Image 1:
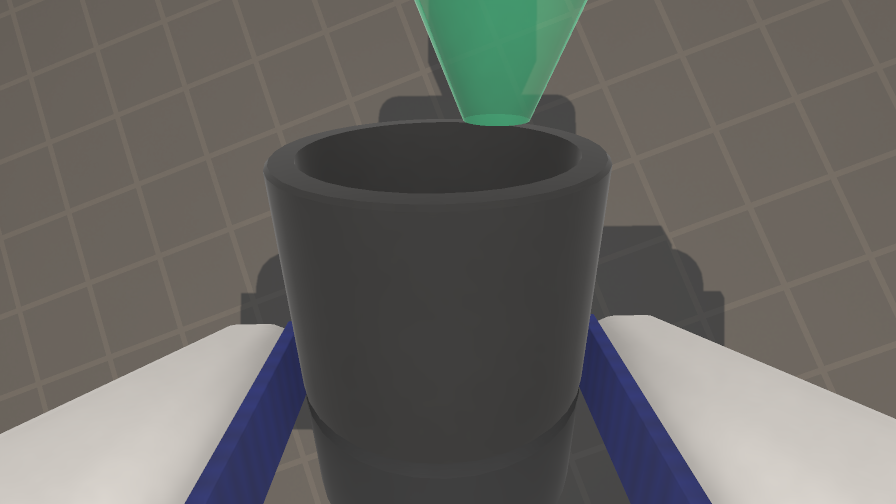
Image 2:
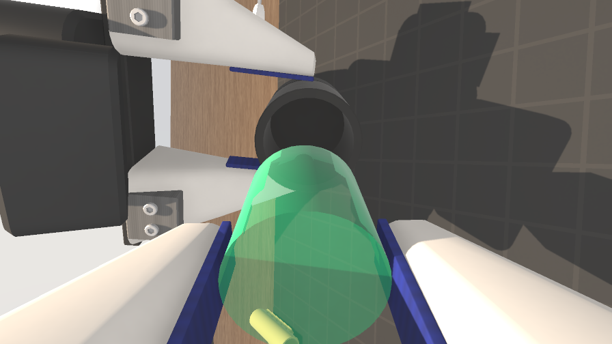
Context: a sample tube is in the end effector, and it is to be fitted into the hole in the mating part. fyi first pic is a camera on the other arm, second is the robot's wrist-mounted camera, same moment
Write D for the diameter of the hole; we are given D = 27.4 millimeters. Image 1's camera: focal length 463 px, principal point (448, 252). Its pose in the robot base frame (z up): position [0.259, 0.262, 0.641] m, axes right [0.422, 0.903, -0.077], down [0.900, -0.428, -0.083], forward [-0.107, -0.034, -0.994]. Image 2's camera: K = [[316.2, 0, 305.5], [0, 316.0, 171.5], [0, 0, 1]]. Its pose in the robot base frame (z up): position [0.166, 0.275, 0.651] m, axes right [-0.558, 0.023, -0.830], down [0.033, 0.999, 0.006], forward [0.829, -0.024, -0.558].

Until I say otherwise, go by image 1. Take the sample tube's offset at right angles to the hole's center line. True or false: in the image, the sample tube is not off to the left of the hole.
True

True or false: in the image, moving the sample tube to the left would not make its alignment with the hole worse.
True

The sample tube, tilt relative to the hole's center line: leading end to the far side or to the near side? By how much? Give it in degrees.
0°
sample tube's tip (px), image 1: (496, 119)
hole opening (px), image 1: (438, 148)
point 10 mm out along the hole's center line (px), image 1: (435, 36)
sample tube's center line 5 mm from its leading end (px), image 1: (498, 62)
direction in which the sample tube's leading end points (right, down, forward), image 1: [0.01, 0.90, 0.44]
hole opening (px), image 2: (308, 143)
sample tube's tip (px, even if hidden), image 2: (303, 163)
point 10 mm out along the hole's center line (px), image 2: (309, 154)
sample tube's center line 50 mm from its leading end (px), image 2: (305, 275)
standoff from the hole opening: 3 mm
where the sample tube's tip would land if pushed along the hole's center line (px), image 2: (303, 160)
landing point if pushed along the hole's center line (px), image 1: (495, 149)

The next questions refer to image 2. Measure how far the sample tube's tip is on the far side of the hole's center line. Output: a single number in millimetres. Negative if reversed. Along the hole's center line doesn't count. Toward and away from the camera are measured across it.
5

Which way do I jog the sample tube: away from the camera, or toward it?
toward
